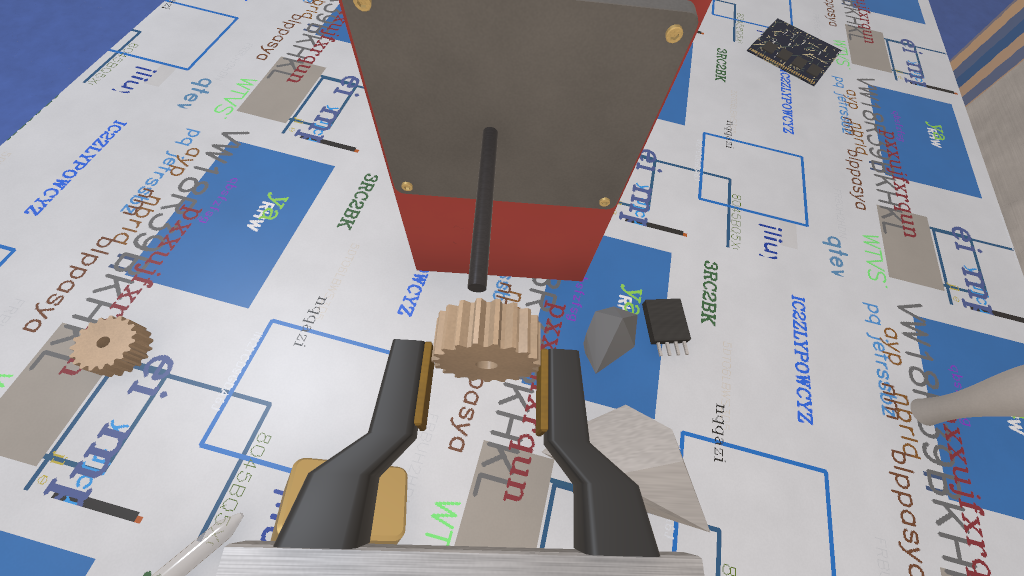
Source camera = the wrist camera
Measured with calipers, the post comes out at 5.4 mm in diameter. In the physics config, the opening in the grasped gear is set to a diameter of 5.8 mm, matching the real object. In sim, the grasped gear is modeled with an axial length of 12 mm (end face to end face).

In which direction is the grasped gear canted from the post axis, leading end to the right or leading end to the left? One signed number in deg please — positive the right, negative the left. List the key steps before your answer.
Leading end at (489, 323)
10 mm back along its center line: (486, 358)
If it were straight, that would be at (486, 358)
The difference has a component of 0.0 px to the right
At about 3.86 px/mm, that's 0.0 / 3.86 = 0.0 mm
Its back end leans asin(0.0 / 10) = 0° that way
Answer: 0
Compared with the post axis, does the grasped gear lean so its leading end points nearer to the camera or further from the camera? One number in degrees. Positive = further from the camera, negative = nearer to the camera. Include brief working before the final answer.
Leading end at (489, 323)
10 mm back along its center line: (486, 358)
If it were straight, that would be at (486, 358)
The difference has a component of 0.8 px nearer to the camera
At about 1.16 px/mm, that's 0.8 / 1.16 = 0.7 mm
Its back end leans asin(0.7 / 10) = 4° that way, so its leading end points further from the camera
Answer: 4
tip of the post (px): (477, 288)
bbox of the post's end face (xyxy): [467, 283, 486, 292]
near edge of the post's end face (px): (477, 283)
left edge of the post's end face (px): (467, 287)
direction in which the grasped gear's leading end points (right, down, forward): [0.02, -0.87, 0.50]
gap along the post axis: 10.5 mm
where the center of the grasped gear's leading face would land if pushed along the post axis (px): (491, 288)
